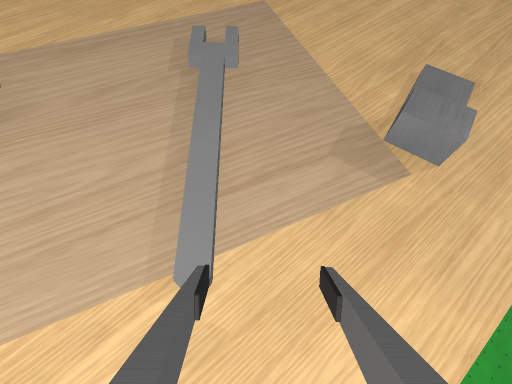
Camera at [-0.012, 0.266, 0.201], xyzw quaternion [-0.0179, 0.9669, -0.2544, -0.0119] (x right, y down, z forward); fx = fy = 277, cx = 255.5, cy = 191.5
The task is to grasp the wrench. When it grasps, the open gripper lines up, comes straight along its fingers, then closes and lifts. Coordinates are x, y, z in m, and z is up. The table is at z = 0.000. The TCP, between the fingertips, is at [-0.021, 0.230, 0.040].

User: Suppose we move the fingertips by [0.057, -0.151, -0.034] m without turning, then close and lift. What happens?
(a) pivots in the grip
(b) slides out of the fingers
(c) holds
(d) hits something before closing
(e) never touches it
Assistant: c

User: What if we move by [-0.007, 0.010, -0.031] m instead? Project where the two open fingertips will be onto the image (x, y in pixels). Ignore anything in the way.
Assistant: [224, 301] and [321, 302]

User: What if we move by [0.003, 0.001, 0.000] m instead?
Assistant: [203, 275] and [314, 277]
